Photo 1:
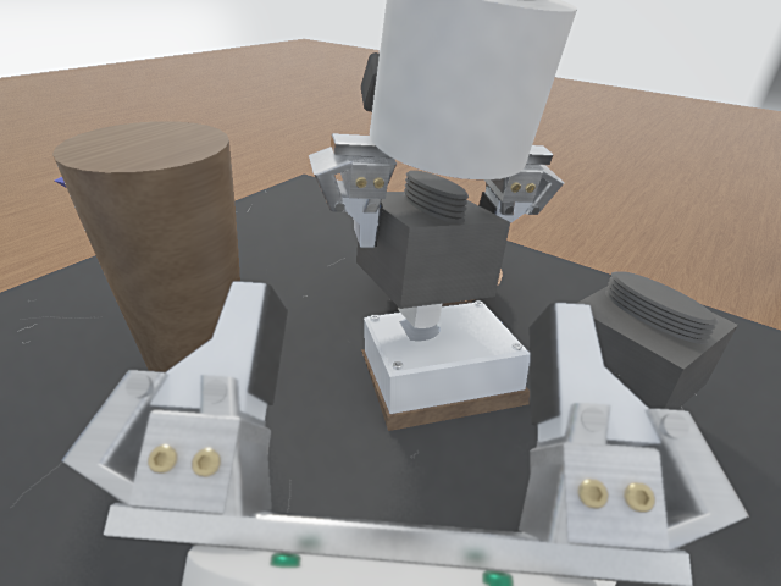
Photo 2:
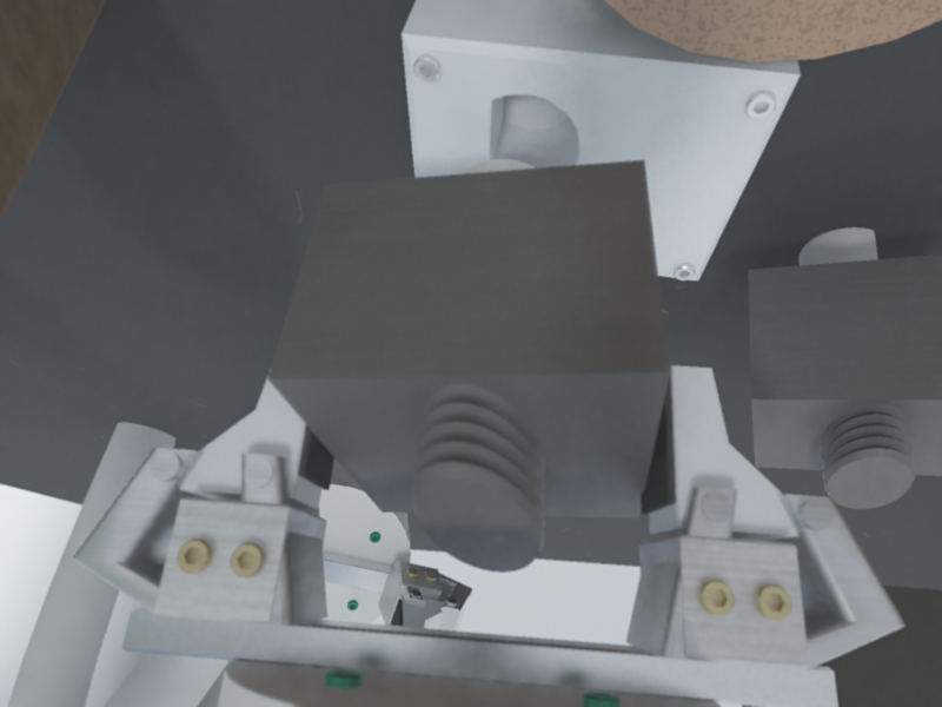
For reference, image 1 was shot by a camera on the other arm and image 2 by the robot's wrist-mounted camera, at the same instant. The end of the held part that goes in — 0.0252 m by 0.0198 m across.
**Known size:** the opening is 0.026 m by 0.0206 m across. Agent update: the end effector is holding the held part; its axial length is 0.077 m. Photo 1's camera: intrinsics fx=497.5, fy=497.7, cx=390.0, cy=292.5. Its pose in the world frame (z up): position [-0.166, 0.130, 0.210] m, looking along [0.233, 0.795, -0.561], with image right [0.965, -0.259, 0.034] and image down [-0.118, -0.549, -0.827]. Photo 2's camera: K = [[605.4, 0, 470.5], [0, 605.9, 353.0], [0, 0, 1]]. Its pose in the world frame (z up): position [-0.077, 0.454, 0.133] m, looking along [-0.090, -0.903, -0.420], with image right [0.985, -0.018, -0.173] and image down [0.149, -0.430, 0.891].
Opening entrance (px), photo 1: (417, 328)
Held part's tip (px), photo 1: (417, 317)
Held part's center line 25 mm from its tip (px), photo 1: (422, 277)
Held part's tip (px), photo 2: (503, 200)
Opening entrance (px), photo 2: (522, 146)
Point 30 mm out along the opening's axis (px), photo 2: (503, 240)
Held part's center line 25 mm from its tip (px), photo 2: (498, 284)
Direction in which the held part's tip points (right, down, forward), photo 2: [0.08, -0.84, 0.54]
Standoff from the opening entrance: 0.0114 m
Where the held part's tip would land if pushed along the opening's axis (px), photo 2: (510, 168)
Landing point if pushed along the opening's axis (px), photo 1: (416, 334)
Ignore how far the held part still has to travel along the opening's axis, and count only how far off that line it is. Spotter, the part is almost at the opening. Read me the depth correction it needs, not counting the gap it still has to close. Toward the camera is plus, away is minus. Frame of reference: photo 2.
+6.8 mm
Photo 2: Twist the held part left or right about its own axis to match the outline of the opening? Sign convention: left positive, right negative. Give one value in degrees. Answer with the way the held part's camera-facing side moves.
-9
